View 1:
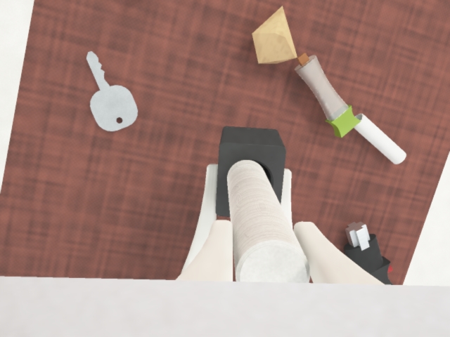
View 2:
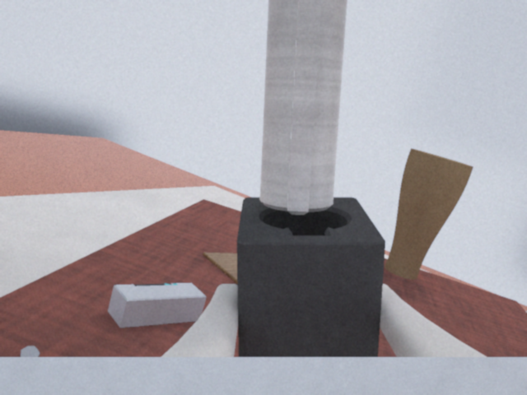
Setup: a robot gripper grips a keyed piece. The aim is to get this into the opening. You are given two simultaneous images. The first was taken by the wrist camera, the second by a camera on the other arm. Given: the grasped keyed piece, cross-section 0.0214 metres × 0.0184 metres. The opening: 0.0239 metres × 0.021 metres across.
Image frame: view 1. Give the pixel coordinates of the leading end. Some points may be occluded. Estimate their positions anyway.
(246, 178)

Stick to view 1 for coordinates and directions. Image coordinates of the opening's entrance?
(250, 182)

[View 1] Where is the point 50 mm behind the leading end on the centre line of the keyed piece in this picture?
(254, 209)

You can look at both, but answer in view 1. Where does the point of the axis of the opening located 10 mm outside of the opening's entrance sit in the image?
(250, 188)

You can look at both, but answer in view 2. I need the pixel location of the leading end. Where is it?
(296, 204)

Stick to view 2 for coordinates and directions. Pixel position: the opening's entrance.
(305, 216)

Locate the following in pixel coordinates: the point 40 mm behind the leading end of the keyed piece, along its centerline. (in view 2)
(305, 39)

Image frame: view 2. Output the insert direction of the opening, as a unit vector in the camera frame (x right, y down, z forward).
[0.00, 0.97, 0.26]

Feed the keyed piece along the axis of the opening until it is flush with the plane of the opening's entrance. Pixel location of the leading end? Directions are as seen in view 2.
(295, 213)

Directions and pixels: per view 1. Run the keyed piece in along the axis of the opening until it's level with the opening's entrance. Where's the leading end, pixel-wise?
(246, 176)

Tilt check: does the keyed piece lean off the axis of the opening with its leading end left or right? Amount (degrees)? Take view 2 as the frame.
Left, 2.2 degrees

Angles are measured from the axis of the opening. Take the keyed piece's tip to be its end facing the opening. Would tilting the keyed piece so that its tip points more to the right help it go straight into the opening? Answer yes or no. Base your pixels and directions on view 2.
yes

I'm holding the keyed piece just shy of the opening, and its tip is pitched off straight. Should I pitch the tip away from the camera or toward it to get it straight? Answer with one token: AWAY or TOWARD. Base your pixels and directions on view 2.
AWAY

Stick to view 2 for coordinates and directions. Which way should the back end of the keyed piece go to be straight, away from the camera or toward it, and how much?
Toward the camera, 4.2 degrees.

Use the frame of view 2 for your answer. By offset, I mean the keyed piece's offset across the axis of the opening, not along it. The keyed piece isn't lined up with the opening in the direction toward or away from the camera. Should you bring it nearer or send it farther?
Nearer

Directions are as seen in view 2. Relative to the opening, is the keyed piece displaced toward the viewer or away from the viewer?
Away from the viewer

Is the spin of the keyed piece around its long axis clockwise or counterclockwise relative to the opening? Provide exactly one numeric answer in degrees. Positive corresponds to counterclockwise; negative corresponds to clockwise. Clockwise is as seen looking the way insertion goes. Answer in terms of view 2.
-2.0

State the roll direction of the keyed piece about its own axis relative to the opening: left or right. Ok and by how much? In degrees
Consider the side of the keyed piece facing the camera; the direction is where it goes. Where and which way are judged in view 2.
Left, 2.0 degrees

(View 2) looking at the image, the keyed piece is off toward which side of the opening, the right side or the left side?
the left side

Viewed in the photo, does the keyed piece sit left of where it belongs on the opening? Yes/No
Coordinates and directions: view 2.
Yes
